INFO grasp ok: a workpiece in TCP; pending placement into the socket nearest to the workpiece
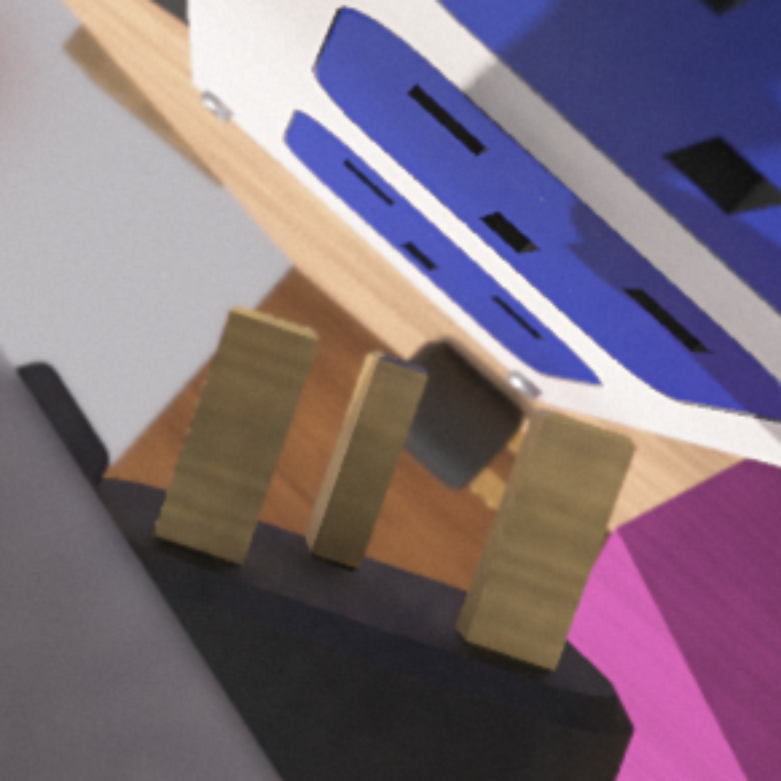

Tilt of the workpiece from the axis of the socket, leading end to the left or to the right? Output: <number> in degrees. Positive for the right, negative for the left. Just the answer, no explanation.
-23
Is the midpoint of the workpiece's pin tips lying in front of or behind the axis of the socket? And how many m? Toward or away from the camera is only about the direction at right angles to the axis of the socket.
In front, 0.0104 m
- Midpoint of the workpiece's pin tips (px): (411, 363)
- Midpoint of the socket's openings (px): (528, 228)
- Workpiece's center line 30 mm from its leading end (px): (279, 738)
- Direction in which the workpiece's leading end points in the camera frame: [0.32, -0.94, -0.08]
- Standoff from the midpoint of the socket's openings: 0.0150 m
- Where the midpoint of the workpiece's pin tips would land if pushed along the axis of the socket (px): (550, 211)
